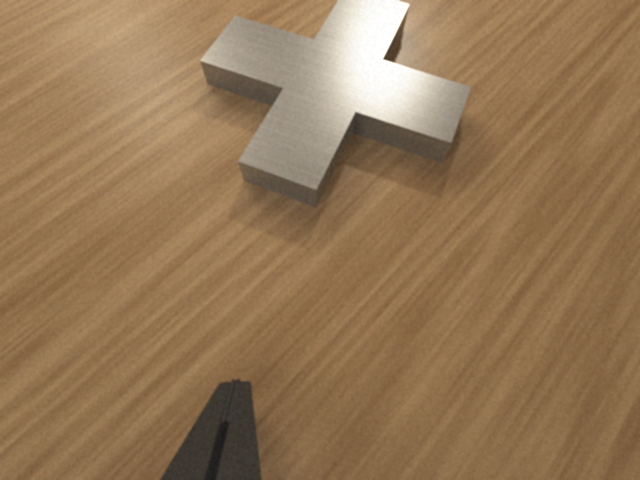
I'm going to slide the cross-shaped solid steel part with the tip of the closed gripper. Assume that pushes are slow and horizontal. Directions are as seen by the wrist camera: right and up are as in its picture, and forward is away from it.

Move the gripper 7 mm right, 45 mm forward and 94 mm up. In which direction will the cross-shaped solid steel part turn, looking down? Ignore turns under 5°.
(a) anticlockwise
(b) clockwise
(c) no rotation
b

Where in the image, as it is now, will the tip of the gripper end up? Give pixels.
[283, 82]
